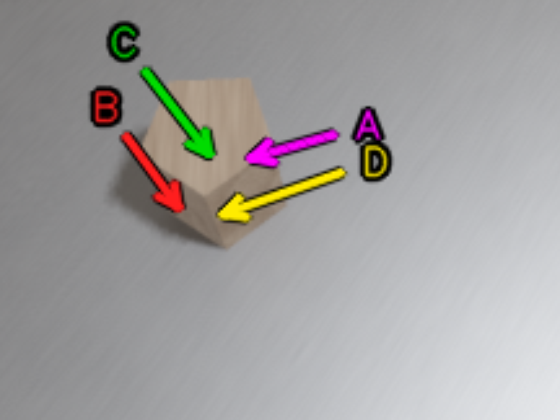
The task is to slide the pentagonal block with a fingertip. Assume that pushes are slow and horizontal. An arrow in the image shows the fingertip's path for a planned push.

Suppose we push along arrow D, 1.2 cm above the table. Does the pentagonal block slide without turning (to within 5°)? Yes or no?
No

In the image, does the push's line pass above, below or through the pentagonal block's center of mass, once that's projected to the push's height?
Below it

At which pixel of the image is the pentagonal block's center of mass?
[218, 162]

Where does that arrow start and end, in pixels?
From [340, 172] to [223, 214]
